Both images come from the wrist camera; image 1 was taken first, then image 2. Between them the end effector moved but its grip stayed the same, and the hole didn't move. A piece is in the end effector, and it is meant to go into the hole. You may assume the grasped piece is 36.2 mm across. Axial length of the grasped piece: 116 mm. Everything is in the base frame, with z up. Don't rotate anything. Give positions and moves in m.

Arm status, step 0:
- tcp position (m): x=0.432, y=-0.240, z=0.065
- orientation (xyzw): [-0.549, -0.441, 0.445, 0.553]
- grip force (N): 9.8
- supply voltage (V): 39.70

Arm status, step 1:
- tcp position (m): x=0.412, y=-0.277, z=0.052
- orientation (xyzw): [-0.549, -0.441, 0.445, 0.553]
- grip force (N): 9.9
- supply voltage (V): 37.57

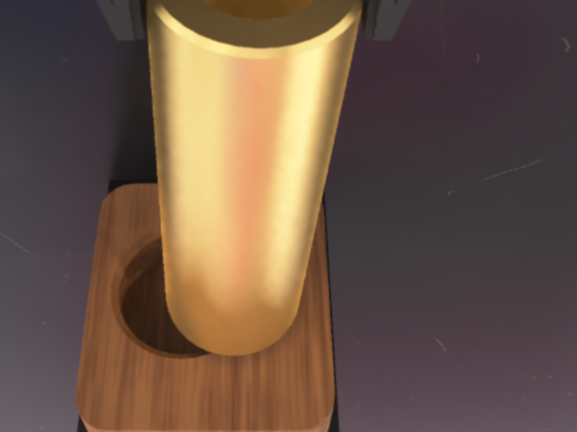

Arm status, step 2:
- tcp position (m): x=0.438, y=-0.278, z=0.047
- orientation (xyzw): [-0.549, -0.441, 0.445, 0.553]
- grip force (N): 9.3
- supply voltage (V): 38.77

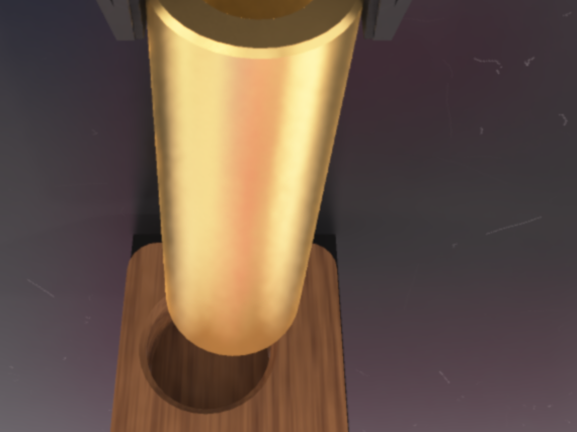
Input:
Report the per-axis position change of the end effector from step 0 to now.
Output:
x=0.006, y=-0.038, z=-0.018

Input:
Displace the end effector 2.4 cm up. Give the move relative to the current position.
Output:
x=0.000, y=0.000, z=0.024
